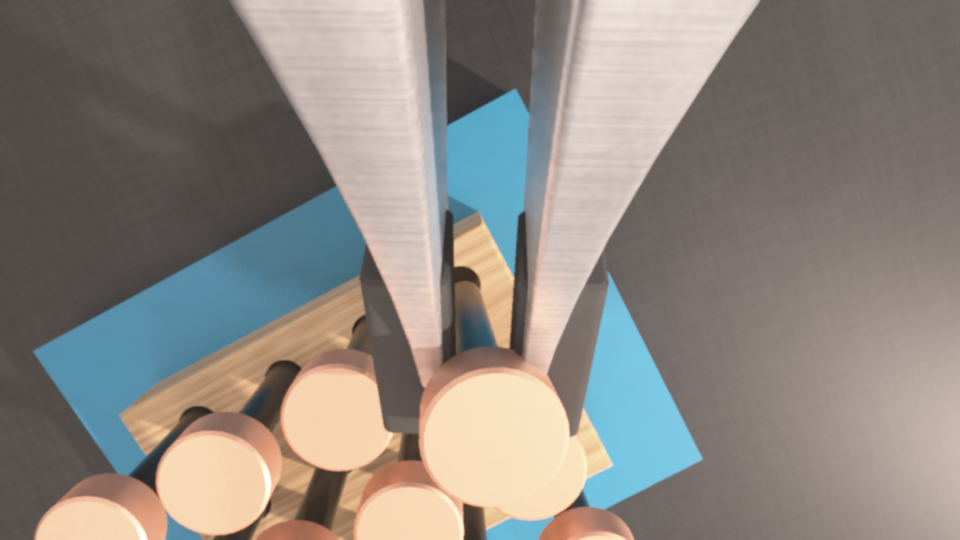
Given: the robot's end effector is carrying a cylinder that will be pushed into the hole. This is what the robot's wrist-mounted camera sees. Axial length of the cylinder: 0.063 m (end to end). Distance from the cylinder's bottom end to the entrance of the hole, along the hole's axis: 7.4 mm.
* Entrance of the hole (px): (460, 285)
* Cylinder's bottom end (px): (464, 298)
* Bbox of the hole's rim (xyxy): [440, 265, 480, 305]
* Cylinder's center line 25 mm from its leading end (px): (472, 335)
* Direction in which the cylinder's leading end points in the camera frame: [-0.07, -0.21, 0.98]
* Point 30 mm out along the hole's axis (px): (463, 323)
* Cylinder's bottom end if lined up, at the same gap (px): (461, 293)
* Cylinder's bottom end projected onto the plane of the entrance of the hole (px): (463, 290)
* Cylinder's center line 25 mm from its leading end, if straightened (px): (467, 332)
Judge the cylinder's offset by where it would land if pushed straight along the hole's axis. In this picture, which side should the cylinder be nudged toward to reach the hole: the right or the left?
It should be nudged toward the left.
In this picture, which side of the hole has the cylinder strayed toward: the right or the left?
It has strayed toward the right.
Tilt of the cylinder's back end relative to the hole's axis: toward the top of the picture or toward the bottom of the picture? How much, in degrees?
1 deg down
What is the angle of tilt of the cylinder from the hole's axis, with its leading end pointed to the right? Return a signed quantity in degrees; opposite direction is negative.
-2
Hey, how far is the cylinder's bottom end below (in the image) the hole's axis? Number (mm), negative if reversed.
0.9
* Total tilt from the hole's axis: 2 deg
